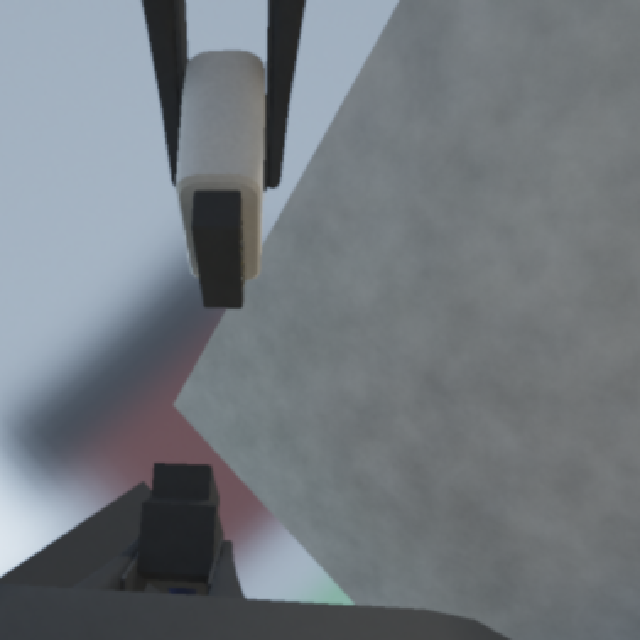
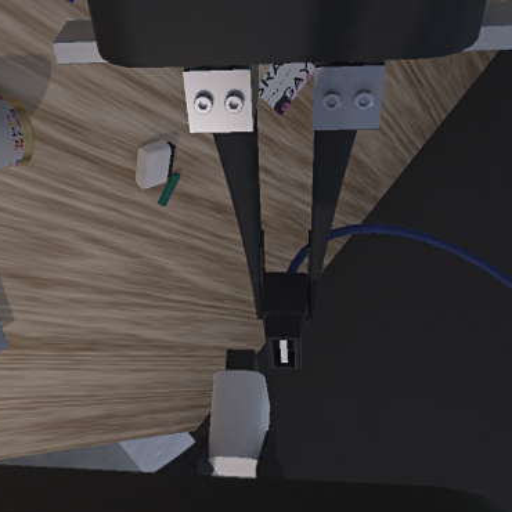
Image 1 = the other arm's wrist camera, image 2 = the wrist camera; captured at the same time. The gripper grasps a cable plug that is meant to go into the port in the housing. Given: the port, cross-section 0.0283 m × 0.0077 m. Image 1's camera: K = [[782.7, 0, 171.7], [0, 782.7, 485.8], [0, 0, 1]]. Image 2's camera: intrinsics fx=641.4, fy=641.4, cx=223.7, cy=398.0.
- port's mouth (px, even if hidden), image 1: x=189, y=481
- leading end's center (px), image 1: x=219, y=272

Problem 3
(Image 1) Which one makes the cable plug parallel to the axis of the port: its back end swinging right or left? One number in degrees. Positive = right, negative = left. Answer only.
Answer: 0
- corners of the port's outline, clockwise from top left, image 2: x=271, y=339, x=294, y=339, x=294, y=367, x=274, y=367
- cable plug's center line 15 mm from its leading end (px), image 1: x=224, y=190
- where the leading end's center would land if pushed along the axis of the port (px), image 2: x=250, y=288
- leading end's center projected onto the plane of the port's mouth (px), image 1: x=211, y=409
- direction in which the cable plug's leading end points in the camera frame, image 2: [0.07, -0.95, 0.29]
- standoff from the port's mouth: 23.7 mm

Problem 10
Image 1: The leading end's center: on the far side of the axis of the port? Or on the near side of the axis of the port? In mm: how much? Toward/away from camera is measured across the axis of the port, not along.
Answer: 52.5 mm to the near side

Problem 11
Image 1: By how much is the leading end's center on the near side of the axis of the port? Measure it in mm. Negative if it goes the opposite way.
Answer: +52.5
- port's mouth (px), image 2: x=283, y=354
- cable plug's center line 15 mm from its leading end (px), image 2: x=241, y=420
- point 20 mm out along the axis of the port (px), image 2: x=281, y=407
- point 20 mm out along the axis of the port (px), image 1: x=194, y=396

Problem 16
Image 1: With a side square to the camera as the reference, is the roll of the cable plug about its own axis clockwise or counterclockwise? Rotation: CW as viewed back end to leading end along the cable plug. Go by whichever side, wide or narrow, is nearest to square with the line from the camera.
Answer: clockwise
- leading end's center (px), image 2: x=245, y=367
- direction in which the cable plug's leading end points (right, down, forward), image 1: [-0.07, 0.98, -0.21]
